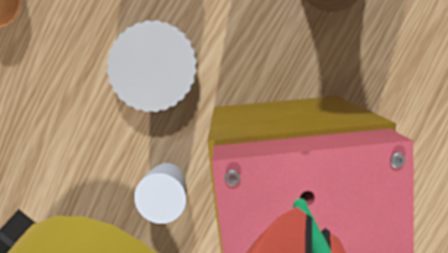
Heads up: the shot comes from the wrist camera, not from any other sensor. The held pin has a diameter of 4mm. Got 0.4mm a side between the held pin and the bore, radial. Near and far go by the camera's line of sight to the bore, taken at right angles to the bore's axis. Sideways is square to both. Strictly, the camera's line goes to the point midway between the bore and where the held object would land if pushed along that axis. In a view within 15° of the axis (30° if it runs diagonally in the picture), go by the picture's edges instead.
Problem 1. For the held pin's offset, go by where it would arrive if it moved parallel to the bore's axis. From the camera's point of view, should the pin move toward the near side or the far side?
Toward the far side.

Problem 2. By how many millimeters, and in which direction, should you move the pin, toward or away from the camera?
2.0 mm away from the camera

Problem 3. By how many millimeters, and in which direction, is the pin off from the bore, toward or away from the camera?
2.0 mm toward the camera

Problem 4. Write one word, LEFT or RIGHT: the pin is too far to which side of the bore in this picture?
LEFT
